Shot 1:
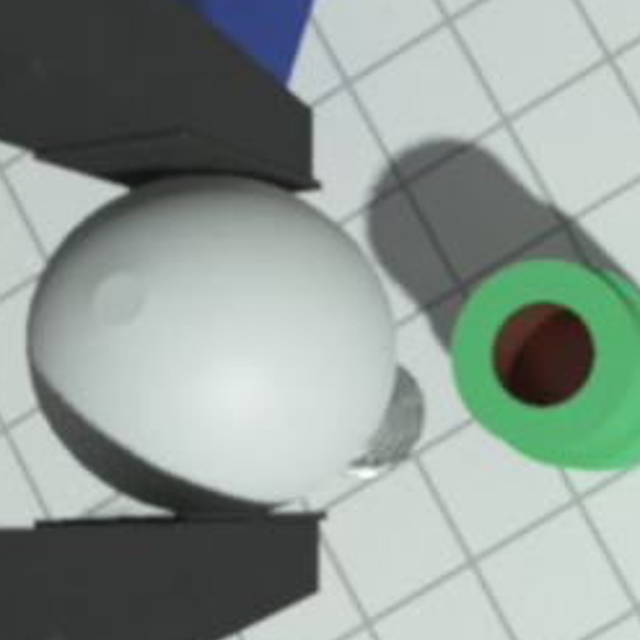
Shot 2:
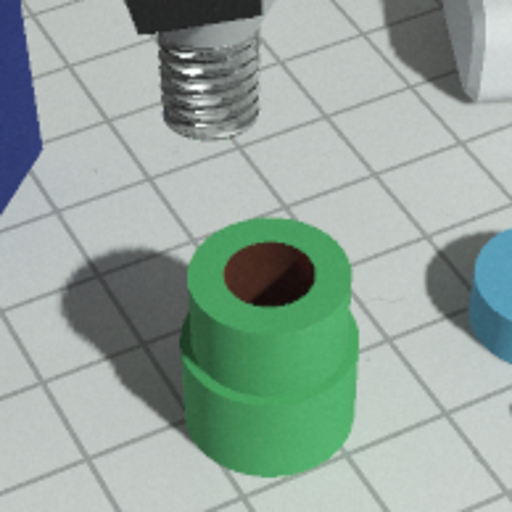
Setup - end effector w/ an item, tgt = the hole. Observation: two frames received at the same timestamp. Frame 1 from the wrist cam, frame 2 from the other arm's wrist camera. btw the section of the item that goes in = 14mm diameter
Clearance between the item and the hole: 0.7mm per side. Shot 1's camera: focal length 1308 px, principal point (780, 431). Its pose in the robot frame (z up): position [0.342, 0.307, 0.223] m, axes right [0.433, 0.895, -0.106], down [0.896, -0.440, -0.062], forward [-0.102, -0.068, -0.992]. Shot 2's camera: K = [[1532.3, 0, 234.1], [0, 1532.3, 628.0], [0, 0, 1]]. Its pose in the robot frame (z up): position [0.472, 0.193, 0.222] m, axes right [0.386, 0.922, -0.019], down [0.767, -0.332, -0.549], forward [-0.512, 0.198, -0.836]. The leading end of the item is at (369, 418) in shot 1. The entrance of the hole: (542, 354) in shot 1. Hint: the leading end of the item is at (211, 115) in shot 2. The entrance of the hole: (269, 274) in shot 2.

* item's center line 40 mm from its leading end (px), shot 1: (167, 322)
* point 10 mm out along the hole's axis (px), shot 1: (521, 345)
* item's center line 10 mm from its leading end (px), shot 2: (208, 48)
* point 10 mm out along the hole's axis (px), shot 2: (269, 227)
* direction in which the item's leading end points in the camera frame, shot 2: [0.02, 0.65, 0.76]
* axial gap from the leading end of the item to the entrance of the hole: 41.0 mm
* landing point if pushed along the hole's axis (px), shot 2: (219, 325)
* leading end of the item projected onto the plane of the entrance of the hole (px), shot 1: (489, 438)
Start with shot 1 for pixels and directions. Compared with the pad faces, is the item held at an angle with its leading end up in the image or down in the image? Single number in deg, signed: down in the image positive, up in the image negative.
7
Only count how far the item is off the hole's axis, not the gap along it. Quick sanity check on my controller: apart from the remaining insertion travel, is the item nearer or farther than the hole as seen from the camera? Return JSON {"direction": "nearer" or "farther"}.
{"direction": "farther"}
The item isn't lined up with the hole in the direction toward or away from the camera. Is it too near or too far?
Too far
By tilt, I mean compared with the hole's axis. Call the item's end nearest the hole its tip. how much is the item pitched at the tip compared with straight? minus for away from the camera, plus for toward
+2°
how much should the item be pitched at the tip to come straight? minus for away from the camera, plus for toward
-2°
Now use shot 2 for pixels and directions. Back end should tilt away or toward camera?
toward
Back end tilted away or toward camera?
away
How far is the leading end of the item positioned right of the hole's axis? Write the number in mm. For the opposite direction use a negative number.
-8.4
